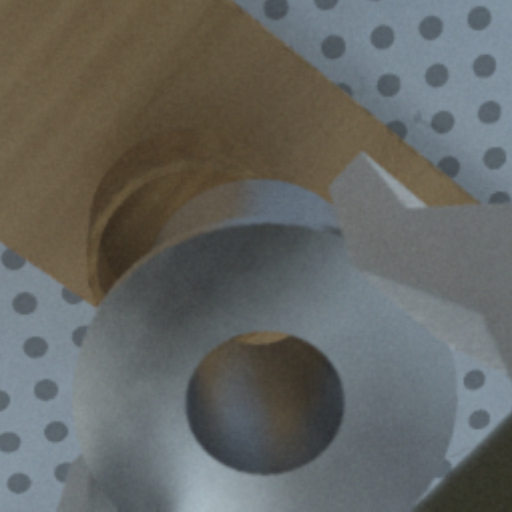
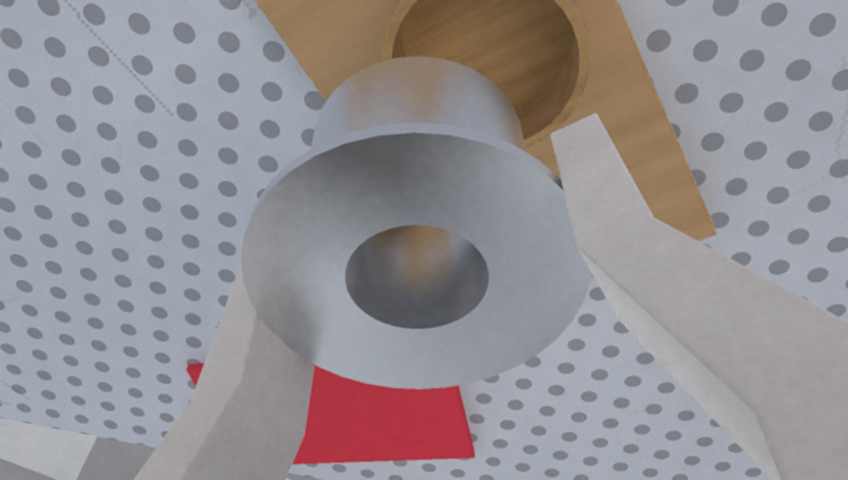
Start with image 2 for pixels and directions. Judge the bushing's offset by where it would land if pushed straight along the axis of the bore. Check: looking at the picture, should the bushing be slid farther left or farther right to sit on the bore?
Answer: Farther right
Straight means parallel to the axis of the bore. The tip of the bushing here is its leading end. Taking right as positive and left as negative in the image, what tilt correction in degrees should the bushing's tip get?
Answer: 6°
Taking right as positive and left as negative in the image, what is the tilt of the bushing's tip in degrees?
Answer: -6°
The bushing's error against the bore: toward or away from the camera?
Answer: Away
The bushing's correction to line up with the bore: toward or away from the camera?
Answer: Toward
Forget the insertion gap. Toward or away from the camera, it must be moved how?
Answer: Toward the camera
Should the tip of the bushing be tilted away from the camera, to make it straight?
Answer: Yes
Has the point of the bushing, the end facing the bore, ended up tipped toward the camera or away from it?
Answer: Toward the camera
